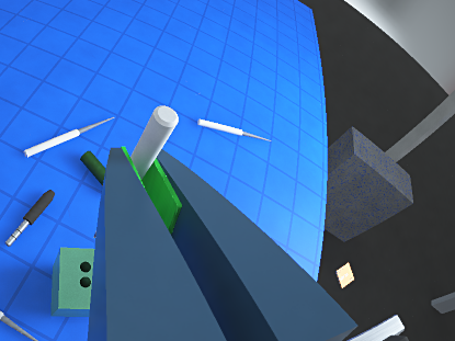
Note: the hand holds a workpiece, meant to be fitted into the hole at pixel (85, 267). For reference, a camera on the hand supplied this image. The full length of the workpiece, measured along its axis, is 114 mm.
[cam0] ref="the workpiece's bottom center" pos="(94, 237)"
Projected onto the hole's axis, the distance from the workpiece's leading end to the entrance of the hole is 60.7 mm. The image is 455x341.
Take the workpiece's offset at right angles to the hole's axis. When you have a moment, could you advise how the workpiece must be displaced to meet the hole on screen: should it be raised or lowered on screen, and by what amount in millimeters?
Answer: Lowered, 3.8 mm

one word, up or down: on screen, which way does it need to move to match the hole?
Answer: down

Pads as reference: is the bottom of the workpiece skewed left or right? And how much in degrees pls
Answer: 0°

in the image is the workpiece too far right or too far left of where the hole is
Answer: too far left

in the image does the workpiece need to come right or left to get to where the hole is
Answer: right

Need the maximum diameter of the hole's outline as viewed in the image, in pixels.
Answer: 11 px

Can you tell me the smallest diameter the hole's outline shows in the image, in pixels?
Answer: 11 px

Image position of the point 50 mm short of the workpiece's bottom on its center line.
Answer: (116, 202)

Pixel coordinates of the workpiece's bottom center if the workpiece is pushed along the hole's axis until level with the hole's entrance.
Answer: (78, 262)

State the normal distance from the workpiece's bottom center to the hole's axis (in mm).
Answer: 6.6 mm
